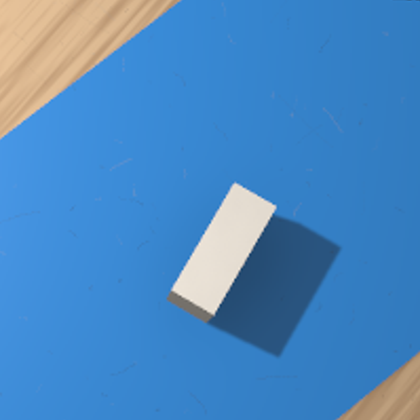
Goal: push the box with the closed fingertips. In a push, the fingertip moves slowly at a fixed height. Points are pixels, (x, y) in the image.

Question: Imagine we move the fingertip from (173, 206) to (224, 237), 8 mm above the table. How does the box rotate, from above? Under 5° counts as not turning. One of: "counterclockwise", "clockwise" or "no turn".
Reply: clockwise
